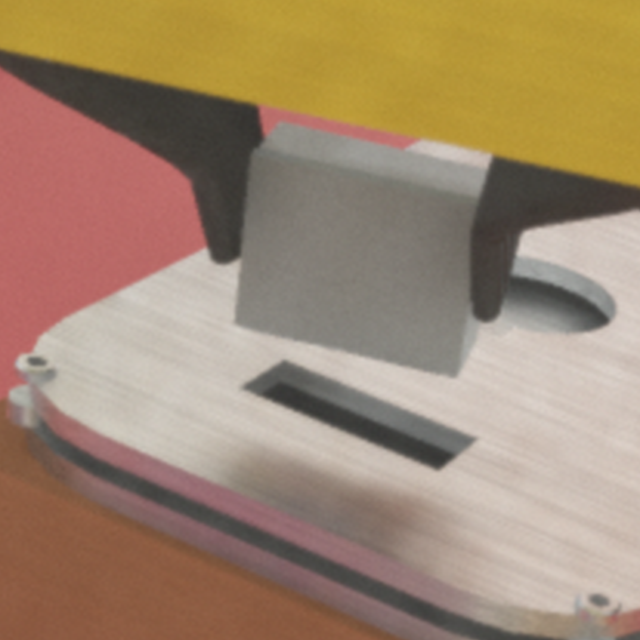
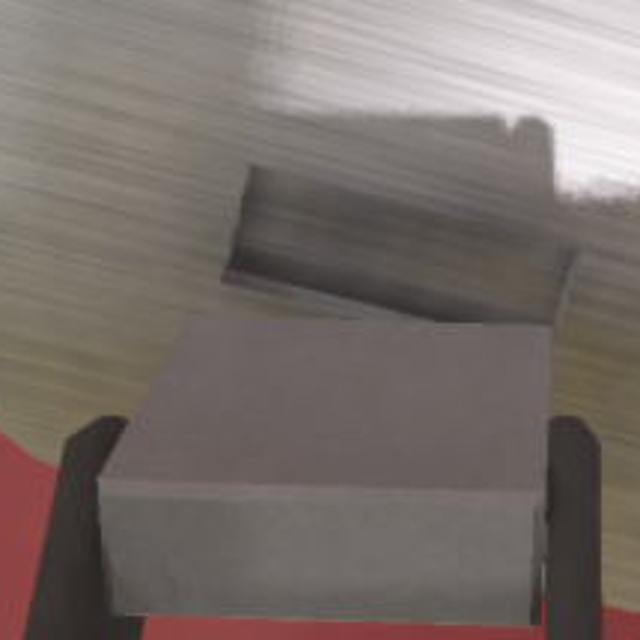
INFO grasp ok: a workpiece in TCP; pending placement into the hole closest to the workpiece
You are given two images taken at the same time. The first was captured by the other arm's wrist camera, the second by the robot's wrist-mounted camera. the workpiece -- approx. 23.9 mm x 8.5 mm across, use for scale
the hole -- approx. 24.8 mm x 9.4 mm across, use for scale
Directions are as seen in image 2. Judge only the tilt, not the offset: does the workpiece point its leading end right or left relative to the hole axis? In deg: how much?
right, 1 degree

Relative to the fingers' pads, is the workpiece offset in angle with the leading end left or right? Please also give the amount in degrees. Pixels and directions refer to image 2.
0 degrees

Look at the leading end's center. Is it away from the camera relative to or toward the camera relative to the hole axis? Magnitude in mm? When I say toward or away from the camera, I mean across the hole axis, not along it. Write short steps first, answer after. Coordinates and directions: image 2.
Image 2: leading end at (372, 373), hole at (400, 267)
Image 1: leading end at (356, 337), hole at (358, 413)
Let g be the gap along the axis, d the offset away from image 2's camera, and s the offset to the right in image 2
s ≈ -0.3 mm
In image 2 it looks 7.2 mm out along the axis: 0.37 g + 0.93 d = 7.2
In image 1 it looks 7.8 mm out along the axis: 0.88 g - 0.44 d - 0.18 s = 7.8
Solving: g = 10.6 mm, d = 3.5 mm
Answer: away, 3.5 mm

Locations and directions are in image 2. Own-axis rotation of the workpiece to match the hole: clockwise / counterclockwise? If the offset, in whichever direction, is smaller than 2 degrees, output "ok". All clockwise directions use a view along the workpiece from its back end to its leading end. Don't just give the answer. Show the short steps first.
Across its leading end, its midline runs from (202, 368) to (540, 378)
Matched to the hole, that would run from (206, 330) to (534, 415)
So it's rolled about 14° counterclockwise
Answer: clockwise

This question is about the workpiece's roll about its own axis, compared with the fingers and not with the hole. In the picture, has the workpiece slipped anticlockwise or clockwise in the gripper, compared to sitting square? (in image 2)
clockwise

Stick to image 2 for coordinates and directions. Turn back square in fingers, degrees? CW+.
-2°

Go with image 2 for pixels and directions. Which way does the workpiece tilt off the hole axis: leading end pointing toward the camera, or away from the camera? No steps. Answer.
toward

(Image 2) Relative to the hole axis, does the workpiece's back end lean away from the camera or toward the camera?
away

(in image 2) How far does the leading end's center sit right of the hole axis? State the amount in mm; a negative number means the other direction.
-0.3

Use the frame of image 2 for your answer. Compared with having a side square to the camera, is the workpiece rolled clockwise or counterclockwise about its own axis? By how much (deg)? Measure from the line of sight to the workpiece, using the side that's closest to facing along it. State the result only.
counterclockwise, 14 degrees
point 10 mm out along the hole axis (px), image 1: (373, 332)
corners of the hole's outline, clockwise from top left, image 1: (237, 388), (283, 359), (479, 439), (438, 471)
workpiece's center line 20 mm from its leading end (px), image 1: (378, 165)
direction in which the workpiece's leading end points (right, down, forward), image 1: [-0.17, 0.87, 0.46]
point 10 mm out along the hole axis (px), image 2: (388, 322)
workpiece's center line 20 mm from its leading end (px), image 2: (323, 554)
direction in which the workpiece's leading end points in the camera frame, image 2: [0.00, -0.30, 0.96]
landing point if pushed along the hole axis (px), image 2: (386, 310)
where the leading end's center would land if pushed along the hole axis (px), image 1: (340, 424)
